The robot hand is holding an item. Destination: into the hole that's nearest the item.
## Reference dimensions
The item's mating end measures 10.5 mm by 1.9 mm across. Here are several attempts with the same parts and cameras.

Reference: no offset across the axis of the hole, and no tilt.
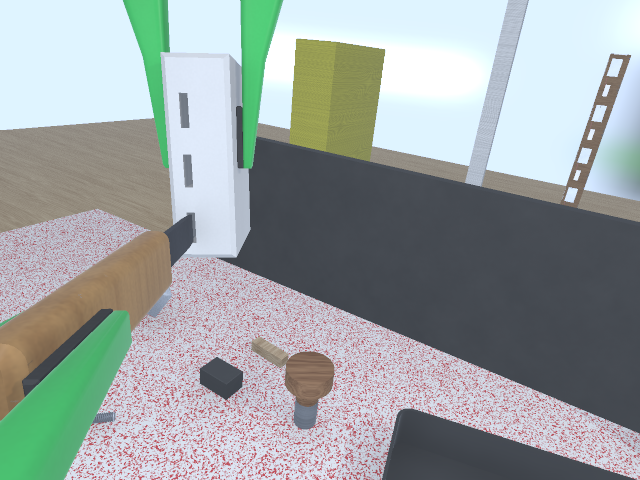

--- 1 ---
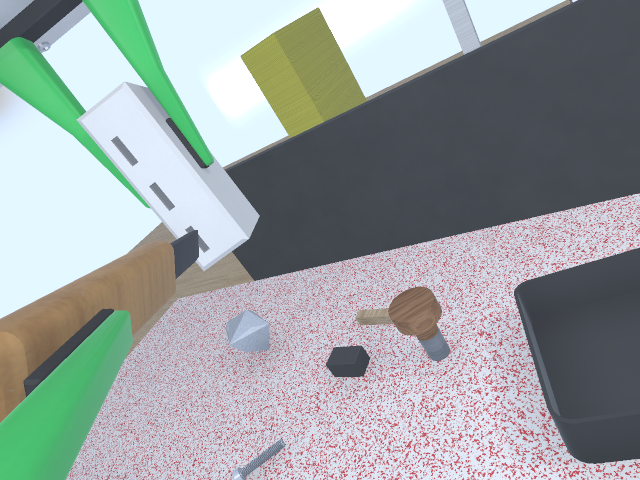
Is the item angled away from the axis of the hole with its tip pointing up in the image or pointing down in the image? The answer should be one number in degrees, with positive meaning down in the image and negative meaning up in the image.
4

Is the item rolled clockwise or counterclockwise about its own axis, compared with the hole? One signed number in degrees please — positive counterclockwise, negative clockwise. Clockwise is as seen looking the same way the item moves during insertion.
-36

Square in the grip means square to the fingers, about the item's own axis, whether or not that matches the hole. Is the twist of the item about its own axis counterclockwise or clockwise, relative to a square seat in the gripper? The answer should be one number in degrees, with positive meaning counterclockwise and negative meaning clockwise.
0

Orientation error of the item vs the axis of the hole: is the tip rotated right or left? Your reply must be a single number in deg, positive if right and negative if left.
1

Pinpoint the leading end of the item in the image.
(197, 243)

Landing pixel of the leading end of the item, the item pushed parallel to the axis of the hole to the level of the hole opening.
(202, 237)

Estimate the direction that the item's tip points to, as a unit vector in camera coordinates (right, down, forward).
[-0.03, -0.18, 0.98]

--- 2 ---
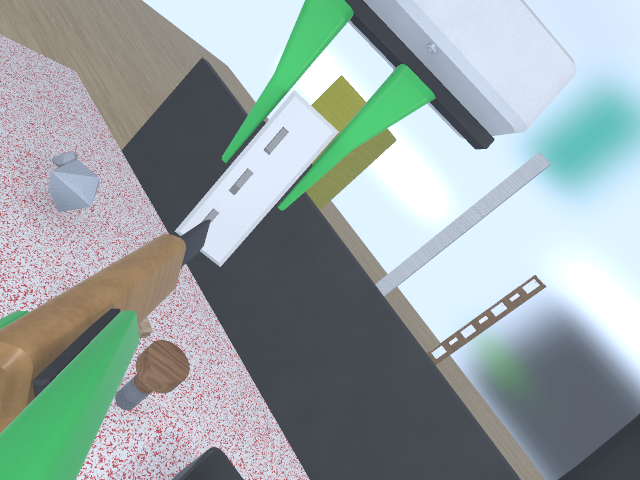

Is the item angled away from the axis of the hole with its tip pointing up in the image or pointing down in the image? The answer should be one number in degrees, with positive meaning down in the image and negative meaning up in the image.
0

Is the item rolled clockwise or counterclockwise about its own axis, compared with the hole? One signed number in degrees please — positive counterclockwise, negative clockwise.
24

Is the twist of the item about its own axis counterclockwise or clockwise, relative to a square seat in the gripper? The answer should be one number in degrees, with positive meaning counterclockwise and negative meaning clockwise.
-17

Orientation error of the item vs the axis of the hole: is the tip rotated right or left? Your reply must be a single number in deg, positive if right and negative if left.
5

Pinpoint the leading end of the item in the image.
(206, 232)

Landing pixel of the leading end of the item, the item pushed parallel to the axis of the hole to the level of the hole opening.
(211, 226)

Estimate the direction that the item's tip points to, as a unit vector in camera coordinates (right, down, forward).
[0.01, -0.23, 0.97]
